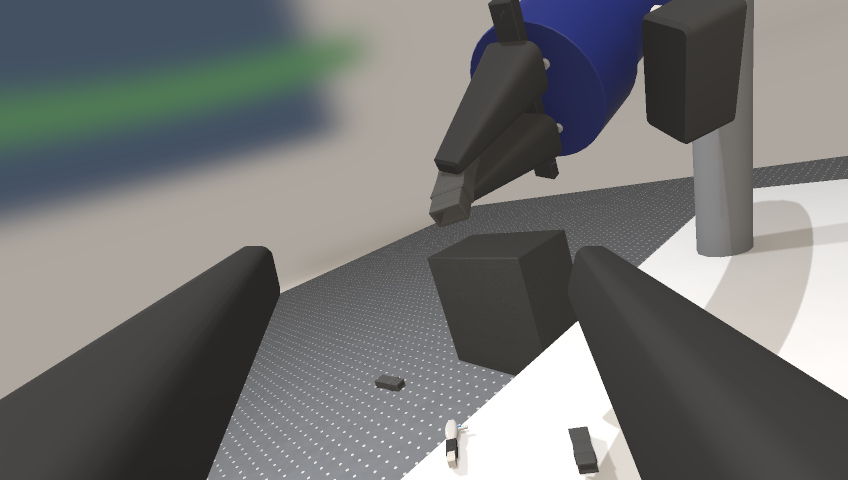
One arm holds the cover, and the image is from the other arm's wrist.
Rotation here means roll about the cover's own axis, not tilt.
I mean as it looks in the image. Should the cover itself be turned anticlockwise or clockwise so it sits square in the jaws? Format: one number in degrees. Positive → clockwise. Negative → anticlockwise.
10
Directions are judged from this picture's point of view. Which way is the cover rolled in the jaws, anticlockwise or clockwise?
anticlockwise
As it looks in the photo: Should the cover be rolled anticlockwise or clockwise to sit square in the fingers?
clockwise
